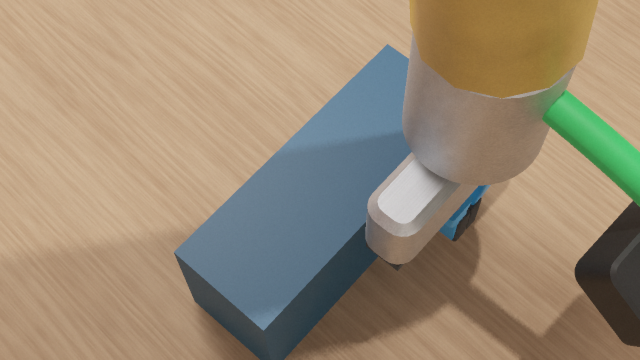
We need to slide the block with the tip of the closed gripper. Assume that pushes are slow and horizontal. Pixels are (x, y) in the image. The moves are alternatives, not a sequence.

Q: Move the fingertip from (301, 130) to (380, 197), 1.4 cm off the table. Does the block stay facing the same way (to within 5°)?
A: No

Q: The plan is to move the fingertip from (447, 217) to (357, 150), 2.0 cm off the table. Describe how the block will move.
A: It slides, and turns counterclockwise by about 35° (seen from above).

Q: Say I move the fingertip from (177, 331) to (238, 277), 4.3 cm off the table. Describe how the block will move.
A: It slides along with almost no turn.

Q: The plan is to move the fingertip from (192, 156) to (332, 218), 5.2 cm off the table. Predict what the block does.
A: It slides, and turns counterclockwise by about 25° (seen from above).

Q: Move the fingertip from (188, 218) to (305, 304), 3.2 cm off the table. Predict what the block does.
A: It slides, and turns counterclockwise by about 40° (seen from above).
